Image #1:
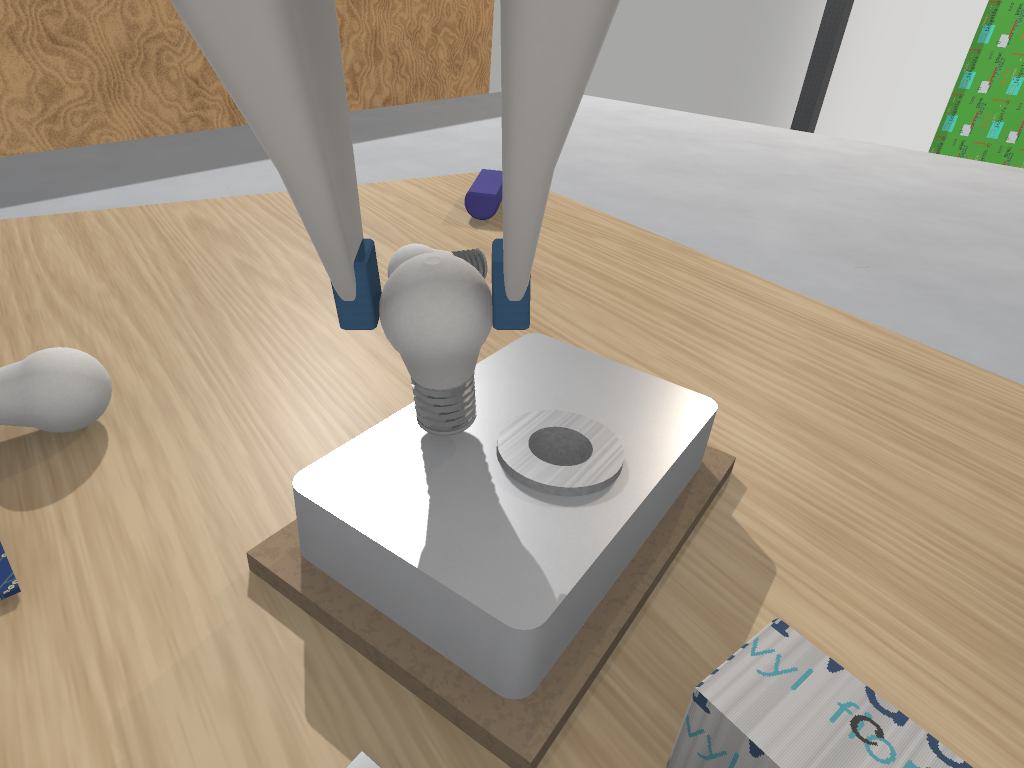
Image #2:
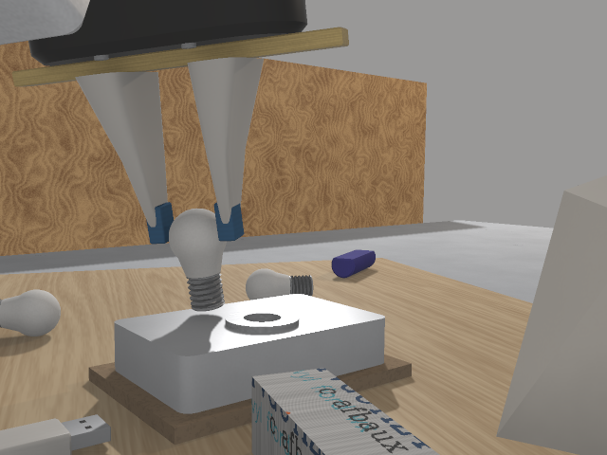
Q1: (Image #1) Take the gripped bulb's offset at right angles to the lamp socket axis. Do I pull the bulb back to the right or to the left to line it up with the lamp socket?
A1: right

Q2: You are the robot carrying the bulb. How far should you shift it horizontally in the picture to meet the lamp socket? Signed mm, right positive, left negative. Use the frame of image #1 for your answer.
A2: +26.1 mm

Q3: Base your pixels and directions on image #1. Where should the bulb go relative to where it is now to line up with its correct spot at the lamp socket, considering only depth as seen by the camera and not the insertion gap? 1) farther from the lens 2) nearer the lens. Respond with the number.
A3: 2

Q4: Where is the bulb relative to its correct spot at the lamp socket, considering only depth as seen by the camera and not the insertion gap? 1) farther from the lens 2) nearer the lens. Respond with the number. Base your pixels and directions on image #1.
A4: 1

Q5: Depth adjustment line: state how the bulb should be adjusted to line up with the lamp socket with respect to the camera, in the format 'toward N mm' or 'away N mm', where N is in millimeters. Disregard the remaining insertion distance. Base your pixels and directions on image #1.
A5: toward 5.7 mm

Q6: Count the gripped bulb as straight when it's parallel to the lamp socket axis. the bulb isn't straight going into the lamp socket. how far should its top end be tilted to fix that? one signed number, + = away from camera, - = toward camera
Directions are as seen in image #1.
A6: +9°

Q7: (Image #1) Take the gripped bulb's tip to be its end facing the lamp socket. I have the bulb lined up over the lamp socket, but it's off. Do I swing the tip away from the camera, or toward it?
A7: Toward the camera.

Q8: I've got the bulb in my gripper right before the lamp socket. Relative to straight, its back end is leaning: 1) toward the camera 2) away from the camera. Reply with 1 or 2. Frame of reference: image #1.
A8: 1

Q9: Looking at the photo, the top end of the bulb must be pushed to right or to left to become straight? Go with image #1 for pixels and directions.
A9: right
